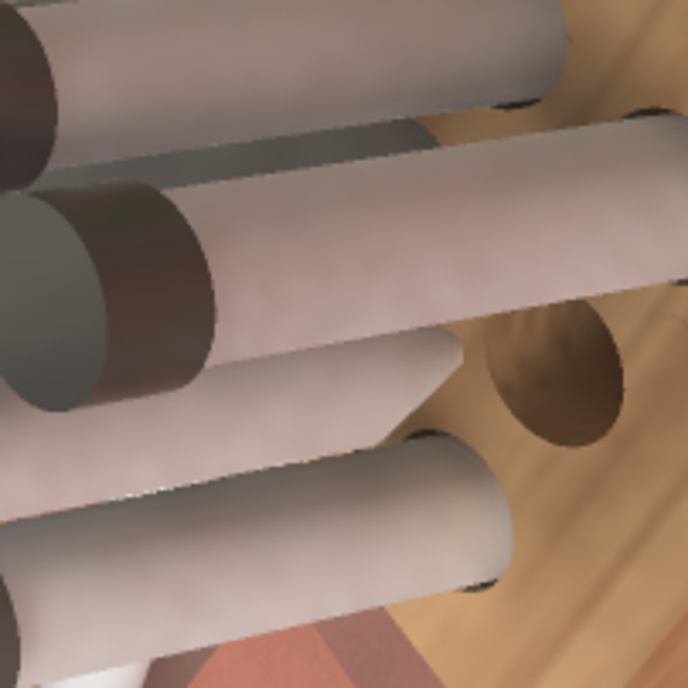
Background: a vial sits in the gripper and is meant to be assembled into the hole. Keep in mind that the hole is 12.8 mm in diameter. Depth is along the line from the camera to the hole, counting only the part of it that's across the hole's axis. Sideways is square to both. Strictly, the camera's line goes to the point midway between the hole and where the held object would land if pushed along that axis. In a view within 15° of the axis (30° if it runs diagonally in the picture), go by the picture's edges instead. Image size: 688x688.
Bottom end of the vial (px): (448, 349)
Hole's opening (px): (552, 361)
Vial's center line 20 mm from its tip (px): (239, 388)
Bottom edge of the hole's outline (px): (580, 447)
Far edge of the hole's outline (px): (490, 373)
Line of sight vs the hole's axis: 45°
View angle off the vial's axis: 47°
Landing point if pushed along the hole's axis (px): (515, 336)
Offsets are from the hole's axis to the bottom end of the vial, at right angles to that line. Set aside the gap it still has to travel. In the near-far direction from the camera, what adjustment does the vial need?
Move it nearer the camera.
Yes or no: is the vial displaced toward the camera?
No
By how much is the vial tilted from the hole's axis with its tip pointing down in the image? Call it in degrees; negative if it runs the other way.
0
